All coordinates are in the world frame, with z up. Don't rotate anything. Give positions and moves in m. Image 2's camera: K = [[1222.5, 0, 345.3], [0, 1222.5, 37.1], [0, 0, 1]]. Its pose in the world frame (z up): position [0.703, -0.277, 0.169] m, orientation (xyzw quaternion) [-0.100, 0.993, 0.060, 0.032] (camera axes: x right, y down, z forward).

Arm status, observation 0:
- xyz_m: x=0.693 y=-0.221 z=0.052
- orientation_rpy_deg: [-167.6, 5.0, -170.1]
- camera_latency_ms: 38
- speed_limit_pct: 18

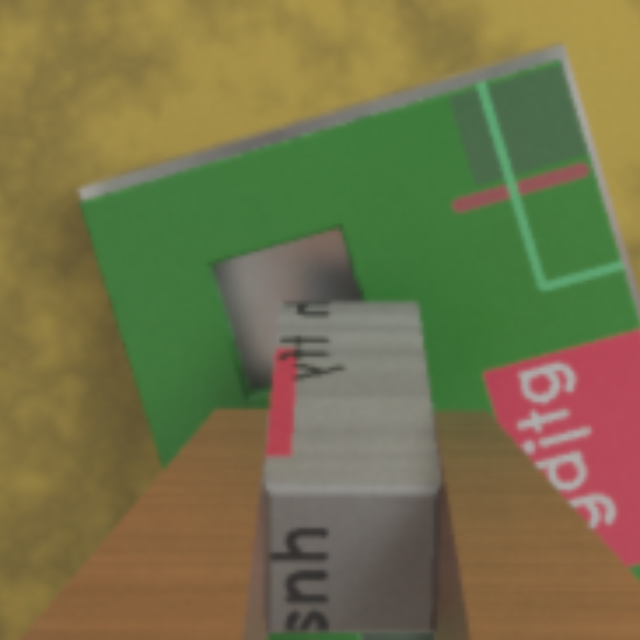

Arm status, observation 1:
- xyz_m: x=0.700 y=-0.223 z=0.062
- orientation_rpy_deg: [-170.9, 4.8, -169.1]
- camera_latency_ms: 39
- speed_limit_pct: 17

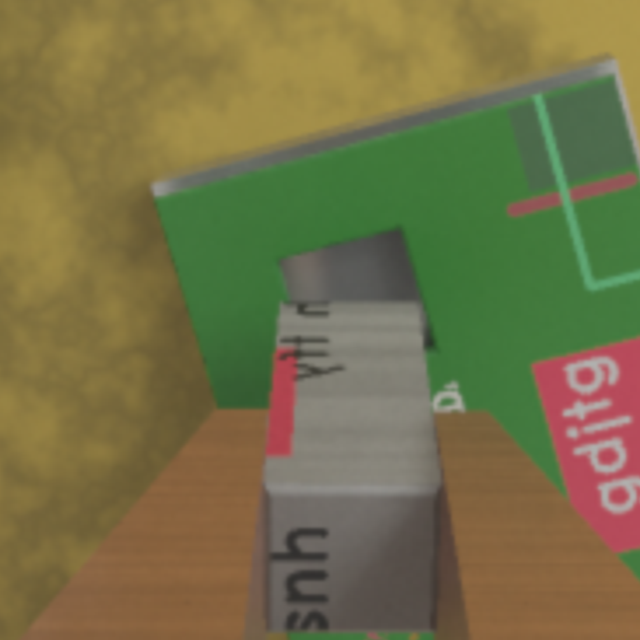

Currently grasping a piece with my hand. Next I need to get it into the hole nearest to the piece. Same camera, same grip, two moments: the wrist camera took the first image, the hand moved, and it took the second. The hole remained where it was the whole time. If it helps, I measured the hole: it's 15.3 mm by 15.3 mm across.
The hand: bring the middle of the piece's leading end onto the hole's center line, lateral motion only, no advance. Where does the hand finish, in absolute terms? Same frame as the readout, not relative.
x=0.700 y=-0.225 z=0.062

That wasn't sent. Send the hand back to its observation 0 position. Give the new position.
x=0.693 y=-0.221 z=0.052
